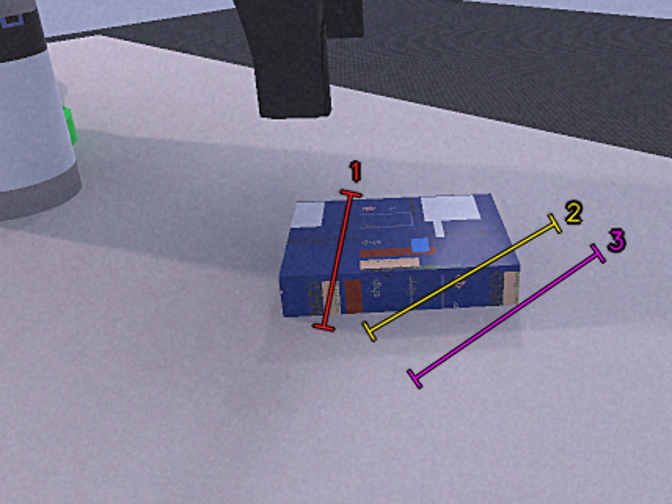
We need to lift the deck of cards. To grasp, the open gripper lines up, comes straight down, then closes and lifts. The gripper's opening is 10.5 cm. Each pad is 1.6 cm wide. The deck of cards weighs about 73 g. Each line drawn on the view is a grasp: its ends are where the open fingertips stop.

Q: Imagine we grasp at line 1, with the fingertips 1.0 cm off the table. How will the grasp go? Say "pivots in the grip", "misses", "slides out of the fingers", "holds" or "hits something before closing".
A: holds
